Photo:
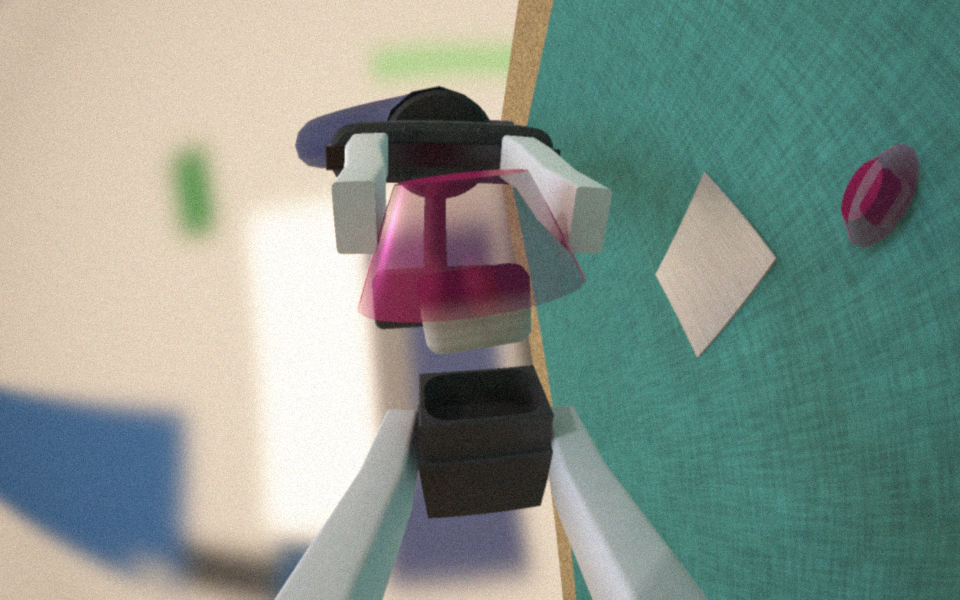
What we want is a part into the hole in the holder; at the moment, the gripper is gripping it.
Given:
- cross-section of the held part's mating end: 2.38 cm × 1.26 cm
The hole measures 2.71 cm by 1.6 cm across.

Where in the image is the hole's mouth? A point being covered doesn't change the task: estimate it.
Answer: (482, 393)

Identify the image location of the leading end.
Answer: (478, 334)

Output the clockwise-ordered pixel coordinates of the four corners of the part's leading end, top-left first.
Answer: (428, 329), (519, 315), (532, 339), (430, 355)

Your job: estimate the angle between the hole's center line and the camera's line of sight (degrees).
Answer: 48°

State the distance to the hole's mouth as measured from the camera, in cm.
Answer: 8.7 cm

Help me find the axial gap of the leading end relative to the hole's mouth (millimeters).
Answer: 12.0 mm

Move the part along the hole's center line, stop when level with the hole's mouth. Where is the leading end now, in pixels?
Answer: (477, 374)

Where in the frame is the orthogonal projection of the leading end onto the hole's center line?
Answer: (483, 352)

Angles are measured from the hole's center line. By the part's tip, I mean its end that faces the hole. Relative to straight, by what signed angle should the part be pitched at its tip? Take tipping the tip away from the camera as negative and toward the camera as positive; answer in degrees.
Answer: -2°

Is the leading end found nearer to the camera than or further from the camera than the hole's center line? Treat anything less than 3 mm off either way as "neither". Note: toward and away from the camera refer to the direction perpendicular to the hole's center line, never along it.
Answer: Further

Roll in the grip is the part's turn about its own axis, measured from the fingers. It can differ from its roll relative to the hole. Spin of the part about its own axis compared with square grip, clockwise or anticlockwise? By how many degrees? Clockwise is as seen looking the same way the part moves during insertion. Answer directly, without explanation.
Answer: 0°

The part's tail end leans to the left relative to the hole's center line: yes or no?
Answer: Yes

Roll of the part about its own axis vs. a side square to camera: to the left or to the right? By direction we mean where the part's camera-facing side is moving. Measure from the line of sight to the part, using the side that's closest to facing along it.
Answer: Right

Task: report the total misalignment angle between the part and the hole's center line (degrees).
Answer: 6°

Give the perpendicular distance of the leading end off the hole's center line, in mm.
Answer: 7.0 mm
